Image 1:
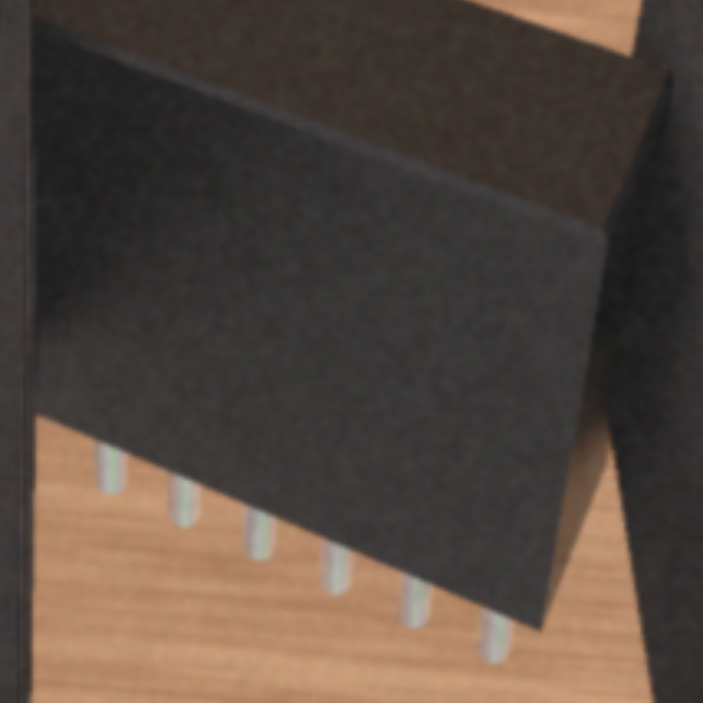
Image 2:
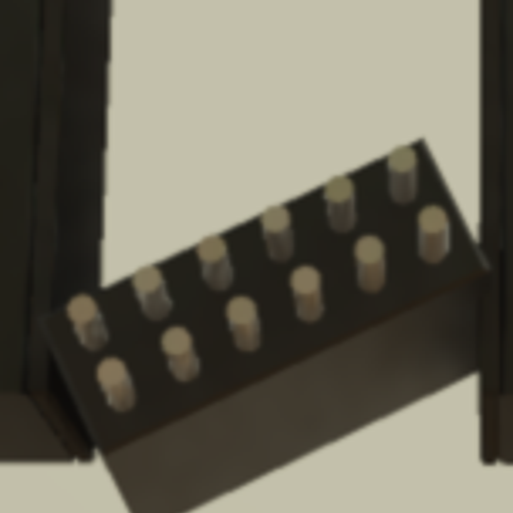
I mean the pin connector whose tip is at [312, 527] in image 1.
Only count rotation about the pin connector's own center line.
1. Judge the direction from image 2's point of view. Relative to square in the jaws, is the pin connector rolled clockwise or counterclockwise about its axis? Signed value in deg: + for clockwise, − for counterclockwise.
-26
